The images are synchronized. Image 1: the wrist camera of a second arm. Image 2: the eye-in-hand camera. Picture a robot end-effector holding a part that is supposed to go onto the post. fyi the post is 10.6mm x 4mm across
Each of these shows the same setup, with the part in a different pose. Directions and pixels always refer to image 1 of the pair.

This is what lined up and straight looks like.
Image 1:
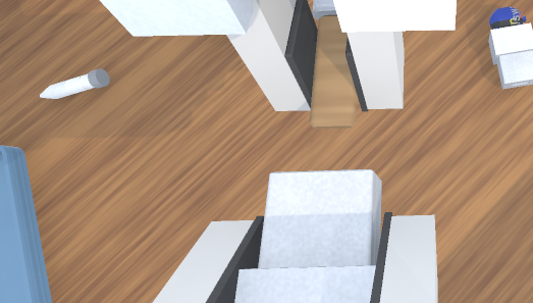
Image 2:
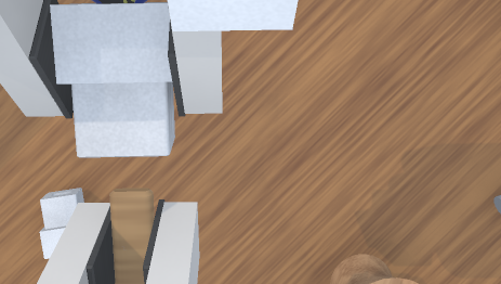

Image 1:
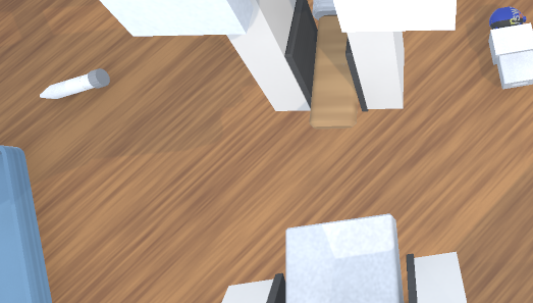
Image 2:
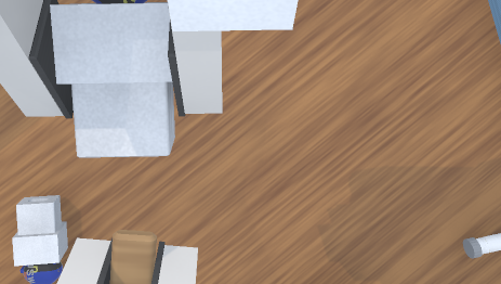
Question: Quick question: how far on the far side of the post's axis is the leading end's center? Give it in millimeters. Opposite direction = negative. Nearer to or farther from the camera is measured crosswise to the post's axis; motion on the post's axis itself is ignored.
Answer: 2
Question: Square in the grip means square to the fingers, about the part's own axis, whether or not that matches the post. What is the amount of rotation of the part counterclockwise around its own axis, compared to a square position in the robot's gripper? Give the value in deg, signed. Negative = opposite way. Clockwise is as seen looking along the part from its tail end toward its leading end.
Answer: 0
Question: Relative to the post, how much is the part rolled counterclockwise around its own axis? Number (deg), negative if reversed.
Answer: -2

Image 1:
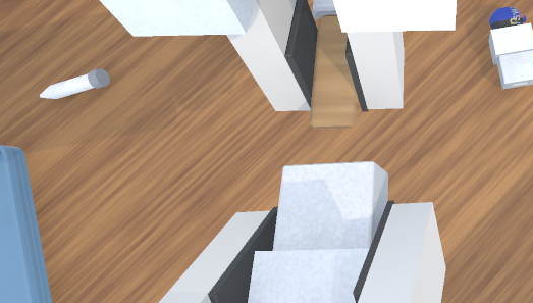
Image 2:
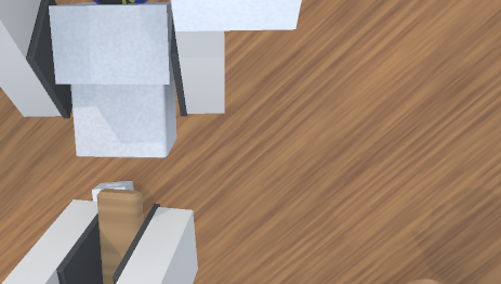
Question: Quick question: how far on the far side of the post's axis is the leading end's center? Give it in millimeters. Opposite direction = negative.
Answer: 7
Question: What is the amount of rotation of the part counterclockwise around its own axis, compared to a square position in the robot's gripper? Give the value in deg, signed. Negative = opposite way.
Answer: -5
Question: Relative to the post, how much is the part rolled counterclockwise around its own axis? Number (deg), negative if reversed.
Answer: 7

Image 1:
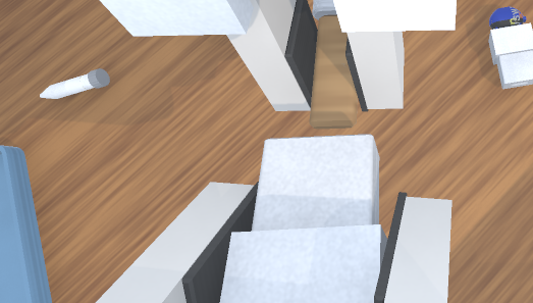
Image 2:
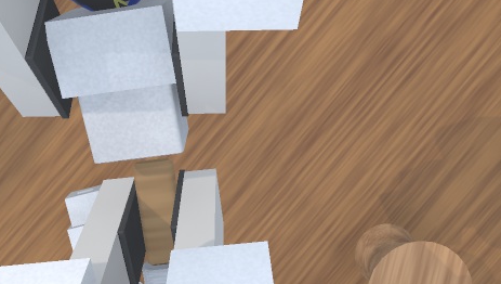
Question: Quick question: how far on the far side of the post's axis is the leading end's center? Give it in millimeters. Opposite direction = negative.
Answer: -5
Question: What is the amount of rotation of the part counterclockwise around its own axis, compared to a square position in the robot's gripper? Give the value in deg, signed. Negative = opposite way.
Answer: -2
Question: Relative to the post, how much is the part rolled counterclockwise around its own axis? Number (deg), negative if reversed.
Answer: -3
